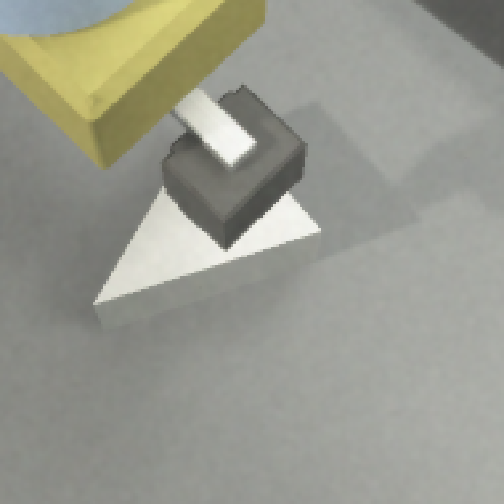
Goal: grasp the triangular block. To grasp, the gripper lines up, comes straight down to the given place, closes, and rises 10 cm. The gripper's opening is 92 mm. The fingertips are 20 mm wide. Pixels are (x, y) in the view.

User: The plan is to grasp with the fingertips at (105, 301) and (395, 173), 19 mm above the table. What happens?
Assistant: A finger hits the triangular block on the way in.
